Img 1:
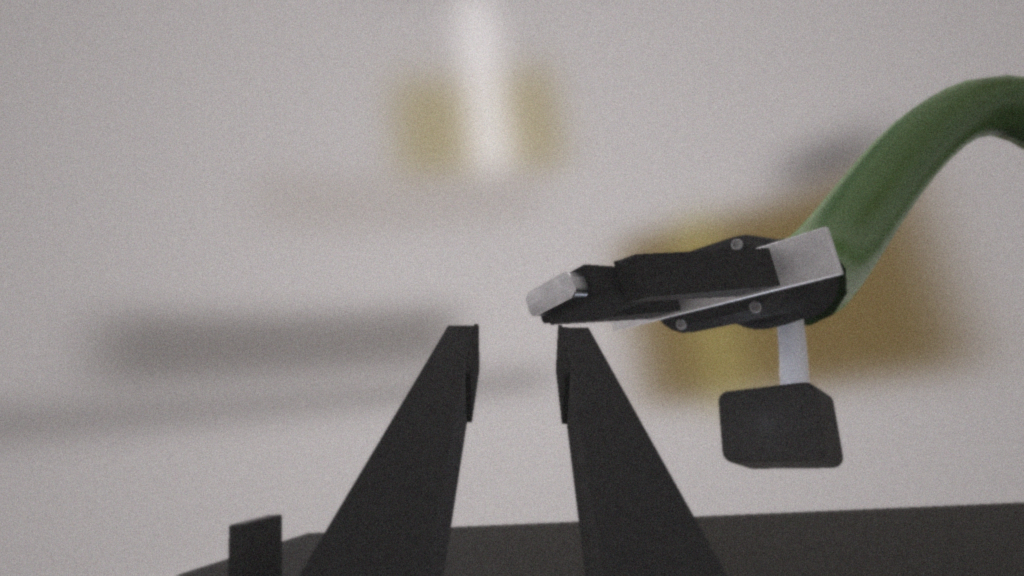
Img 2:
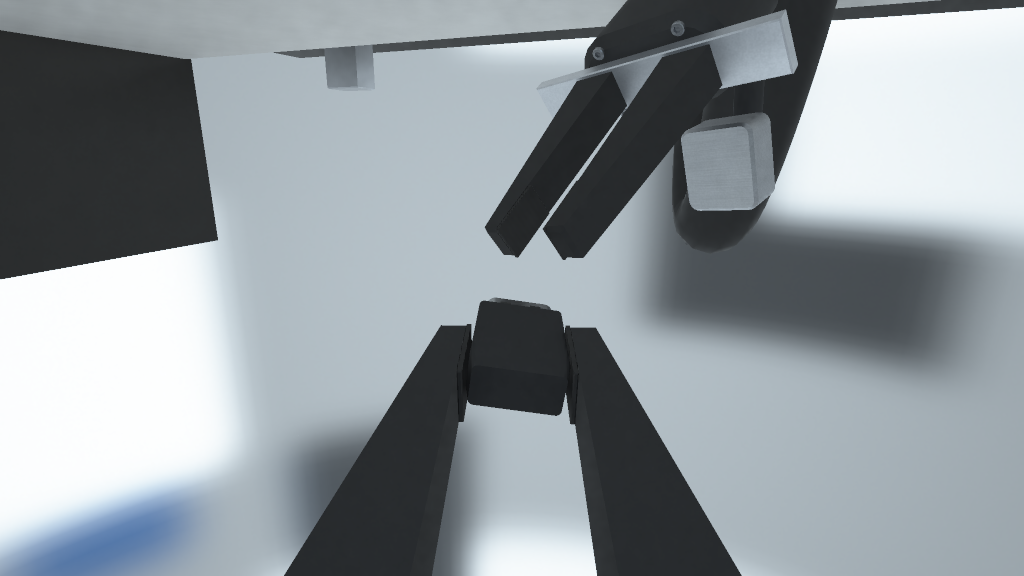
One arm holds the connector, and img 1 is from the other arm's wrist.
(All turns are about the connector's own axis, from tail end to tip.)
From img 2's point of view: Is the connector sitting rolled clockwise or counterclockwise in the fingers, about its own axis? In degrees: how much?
Clockwise, 8°
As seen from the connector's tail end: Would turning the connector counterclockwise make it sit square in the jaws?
Yes
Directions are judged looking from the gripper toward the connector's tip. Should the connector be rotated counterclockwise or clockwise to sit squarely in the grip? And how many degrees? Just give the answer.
Counterclockwise, 8°
